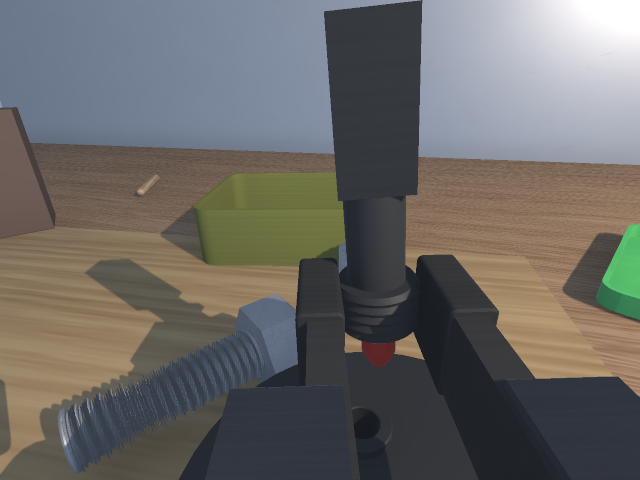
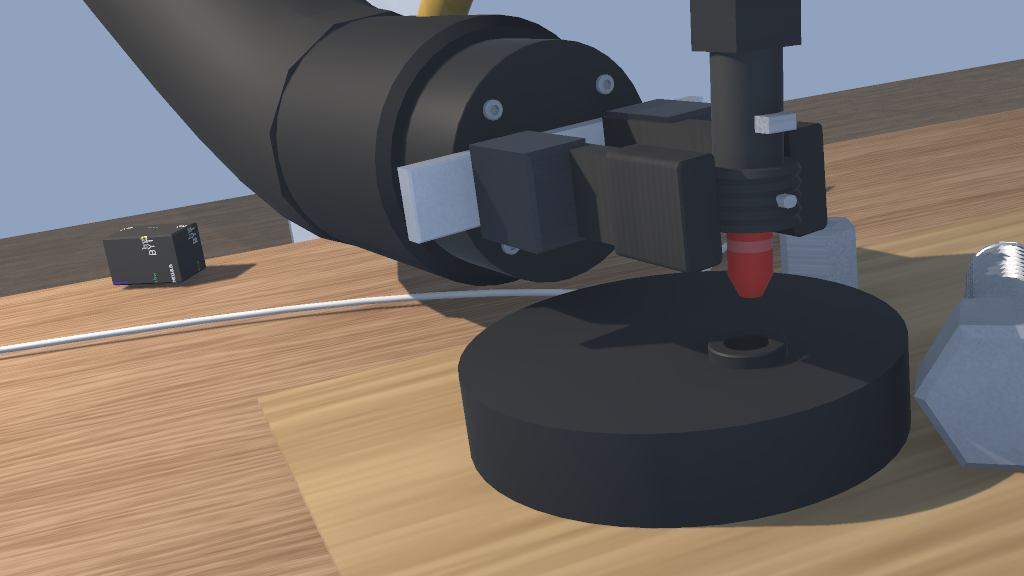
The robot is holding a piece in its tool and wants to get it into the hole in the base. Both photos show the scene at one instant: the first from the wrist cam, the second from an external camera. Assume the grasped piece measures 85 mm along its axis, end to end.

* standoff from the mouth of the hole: 14.2 mm
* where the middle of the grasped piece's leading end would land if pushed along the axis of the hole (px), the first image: x=376, y=396
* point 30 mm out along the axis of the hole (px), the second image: x=737, y=210
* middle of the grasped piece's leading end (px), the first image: x=378, y=360
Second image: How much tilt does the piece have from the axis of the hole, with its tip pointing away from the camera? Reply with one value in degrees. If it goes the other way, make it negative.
-3
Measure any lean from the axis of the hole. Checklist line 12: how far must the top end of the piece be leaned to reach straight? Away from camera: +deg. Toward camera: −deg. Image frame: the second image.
-3°
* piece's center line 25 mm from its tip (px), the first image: x=376, y=286
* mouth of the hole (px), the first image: x=361, y=421
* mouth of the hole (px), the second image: x=747, y=341
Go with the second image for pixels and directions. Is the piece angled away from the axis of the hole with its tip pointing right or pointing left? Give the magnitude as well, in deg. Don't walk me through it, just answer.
3° left
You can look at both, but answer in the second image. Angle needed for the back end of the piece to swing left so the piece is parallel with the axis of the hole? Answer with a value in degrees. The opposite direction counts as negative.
+3
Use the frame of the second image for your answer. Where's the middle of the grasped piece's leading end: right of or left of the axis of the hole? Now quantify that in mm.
1.5 mm right
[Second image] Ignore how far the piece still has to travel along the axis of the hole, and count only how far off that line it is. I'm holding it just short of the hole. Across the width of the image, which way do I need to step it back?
To the left.
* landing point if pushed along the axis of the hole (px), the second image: x=755, y=357
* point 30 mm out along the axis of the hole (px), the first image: x=365, y=336
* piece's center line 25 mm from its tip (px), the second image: x=748, y=176
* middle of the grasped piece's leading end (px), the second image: x=750, y=294
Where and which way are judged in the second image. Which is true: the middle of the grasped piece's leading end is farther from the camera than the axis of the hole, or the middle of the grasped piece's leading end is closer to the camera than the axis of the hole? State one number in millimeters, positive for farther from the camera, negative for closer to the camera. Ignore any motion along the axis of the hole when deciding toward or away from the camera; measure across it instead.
-9.9
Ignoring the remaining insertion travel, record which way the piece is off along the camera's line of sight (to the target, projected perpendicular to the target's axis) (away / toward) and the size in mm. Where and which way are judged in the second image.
Toward, 9.9 mm
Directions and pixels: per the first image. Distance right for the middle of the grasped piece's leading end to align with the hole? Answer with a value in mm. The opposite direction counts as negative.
-3.9
